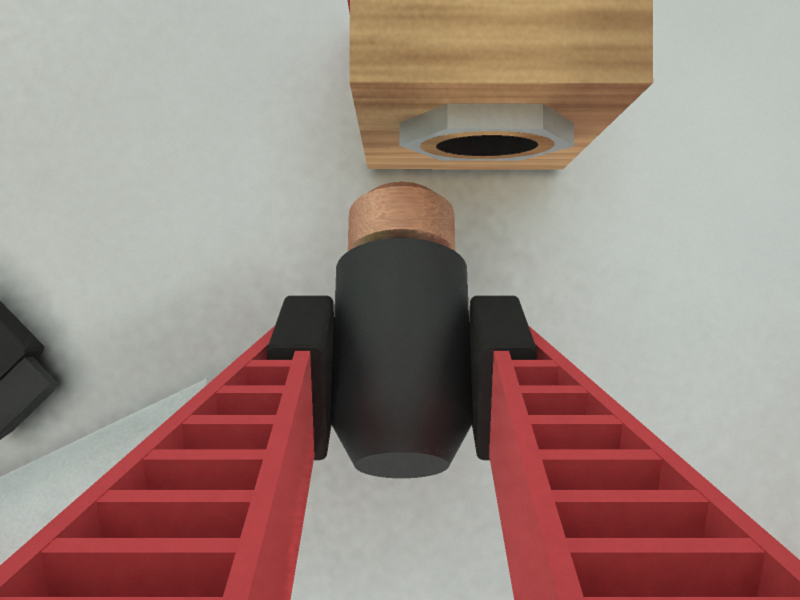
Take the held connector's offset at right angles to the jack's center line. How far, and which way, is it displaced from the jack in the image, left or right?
15.5 mm left
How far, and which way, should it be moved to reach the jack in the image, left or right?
15.5 mm right
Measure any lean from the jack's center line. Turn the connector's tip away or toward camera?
toward
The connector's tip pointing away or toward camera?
away
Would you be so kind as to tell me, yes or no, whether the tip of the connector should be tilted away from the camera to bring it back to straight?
No
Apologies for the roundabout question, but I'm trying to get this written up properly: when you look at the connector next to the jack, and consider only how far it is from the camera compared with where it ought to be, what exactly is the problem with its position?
It's too close to the camera
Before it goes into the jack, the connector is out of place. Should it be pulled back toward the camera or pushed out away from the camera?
Pushed out
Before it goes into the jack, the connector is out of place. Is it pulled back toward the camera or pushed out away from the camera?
Pulled back
